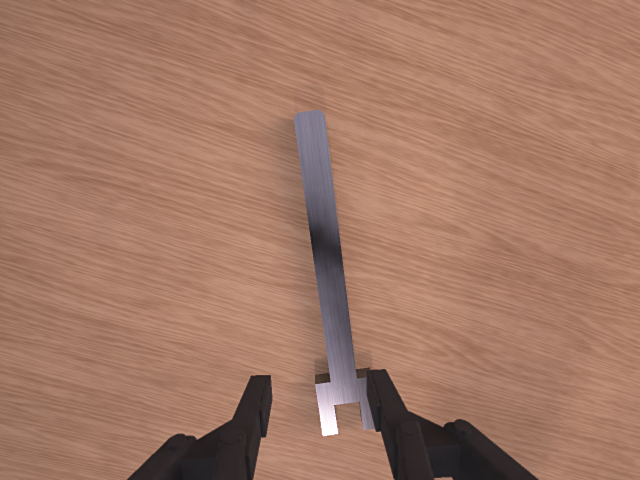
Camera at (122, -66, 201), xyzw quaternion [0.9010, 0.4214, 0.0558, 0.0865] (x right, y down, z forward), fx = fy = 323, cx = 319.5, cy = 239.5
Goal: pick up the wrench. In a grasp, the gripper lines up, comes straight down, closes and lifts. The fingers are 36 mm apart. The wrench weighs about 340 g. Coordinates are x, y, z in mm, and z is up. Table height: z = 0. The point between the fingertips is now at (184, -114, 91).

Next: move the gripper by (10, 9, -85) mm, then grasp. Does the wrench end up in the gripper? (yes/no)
yes

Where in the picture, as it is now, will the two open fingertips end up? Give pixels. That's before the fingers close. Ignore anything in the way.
(308, 302) and (364, 299)

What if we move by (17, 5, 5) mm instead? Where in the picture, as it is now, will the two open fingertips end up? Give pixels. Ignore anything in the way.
(310, 416) and (406, 411)

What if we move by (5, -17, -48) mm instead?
(265, 353) and (332, 350)

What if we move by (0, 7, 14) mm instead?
(281, 403) and (388, 397)

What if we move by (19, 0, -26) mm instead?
(305, 378) and (381, 374)
